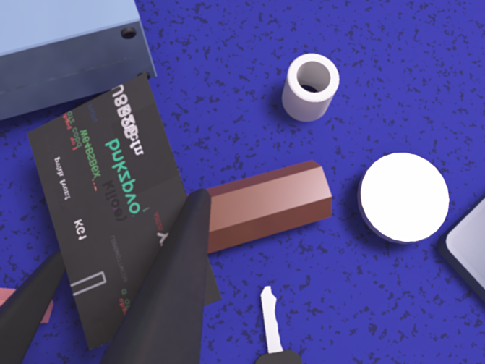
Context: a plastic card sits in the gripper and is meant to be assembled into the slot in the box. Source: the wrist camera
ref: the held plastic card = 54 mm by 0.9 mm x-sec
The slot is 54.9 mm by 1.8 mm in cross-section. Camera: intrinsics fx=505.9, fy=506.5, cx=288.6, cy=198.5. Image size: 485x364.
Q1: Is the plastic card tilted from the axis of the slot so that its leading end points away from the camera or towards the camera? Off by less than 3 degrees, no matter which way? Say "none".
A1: none
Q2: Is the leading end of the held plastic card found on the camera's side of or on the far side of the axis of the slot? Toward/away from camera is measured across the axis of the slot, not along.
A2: Camera's side
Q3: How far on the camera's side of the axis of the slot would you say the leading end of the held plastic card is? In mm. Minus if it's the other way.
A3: 6
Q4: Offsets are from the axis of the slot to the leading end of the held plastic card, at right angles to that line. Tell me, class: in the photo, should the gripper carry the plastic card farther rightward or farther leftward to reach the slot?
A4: It should carry it farther leftward.
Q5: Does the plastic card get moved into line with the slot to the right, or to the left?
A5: left
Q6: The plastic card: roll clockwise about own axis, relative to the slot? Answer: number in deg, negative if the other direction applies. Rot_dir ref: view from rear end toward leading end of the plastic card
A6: -23
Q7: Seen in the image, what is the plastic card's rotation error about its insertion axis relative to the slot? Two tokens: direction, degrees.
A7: anticlockwise 23
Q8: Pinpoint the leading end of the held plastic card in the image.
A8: (84, 103)
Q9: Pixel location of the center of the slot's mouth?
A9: (66, 75)
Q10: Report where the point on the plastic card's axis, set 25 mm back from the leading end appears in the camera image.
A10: (103, 164)
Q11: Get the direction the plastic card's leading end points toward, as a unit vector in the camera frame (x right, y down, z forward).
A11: [-0.35, -0.92, 0.17]
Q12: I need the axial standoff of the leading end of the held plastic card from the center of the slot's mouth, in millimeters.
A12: 16
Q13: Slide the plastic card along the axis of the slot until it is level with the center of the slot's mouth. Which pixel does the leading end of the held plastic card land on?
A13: (72, 65)
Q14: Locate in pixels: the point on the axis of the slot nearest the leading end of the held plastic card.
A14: (78, 112)
